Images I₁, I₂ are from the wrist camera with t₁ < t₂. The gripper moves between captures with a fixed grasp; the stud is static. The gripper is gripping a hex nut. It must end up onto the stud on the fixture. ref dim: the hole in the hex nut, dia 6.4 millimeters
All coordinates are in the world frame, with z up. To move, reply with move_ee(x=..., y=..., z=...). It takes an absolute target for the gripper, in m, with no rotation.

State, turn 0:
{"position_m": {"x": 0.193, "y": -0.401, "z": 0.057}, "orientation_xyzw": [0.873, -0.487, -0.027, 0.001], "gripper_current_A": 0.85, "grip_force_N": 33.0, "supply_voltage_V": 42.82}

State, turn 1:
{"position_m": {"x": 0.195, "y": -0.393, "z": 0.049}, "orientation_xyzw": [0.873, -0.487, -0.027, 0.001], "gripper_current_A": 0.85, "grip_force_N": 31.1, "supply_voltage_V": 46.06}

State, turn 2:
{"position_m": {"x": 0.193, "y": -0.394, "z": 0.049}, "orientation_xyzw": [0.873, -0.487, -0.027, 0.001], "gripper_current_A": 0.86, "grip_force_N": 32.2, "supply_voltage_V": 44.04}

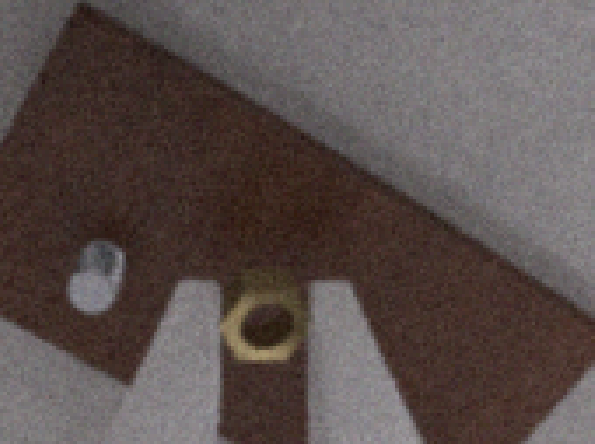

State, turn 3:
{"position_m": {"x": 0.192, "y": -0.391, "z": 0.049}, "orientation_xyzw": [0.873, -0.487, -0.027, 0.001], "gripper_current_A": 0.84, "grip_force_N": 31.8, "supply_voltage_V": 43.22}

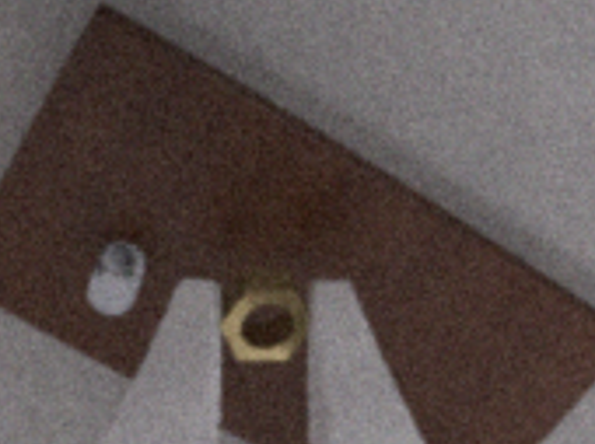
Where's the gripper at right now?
{"x": 0.192, "y": -0.391, "z": 0.049}
